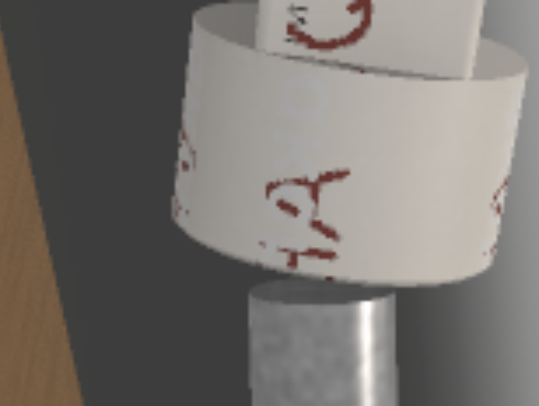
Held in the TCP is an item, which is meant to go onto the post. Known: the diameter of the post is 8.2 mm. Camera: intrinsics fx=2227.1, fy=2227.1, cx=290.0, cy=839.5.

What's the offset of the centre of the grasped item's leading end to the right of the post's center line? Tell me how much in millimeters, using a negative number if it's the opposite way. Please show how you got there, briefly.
Leading end at (333, 237), post at (322, 290)
Gap along the axis ≈ 1.8 mm
Pushed straight on, it lands at (333, 268)
Its miss has a component of 11.5 px to the right
Scale that way ≈ 17.65 px/mm
Offset = 11.5 / 17.65 = 0.7 mm
Final answer: +0.7

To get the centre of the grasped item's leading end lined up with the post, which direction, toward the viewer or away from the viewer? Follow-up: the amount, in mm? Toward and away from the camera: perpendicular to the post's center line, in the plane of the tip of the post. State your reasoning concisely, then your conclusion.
Leading end at (333, 237), post at (322, 290)
Gap along the axis ≈ 1.8 mm
Pushed straight on, it lands at (333, 268)
Its miss has a component of 21.6 px away from the viewer
Scale that way ≈ 3.3 px/mm
Offset = 21.6 / 3.3 = 6.5 mm
Final answer: 6.5 mm toward

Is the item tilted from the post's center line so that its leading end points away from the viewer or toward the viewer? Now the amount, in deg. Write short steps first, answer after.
If it were straight, the item would be seen about 81° from end-on
It's seen about 75° from end-on
Its back end leans 81 - 75 = 6° toward the viewer, so its leading end points away from the viewer
Final answer: 6 deg away

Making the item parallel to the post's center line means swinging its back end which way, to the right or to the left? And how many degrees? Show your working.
Leading end at (333, 237)
10 mm back along its center line: (358, 58)
If it were straight, that would be at (330, 53)
The difference has a component of 28.0 px to the right
At about 17.99 px/mm, that's 28.0 / 17.99 = 1.6 mm
Its back end leans asin(1.6 / 10) = 9° that way, so its leading end points to the left
Final answer: 9 deg left

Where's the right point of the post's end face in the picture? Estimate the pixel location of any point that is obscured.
(396, 288)

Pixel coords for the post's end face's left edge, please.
(248, 291)

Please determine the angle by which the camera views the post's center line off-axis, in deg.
79
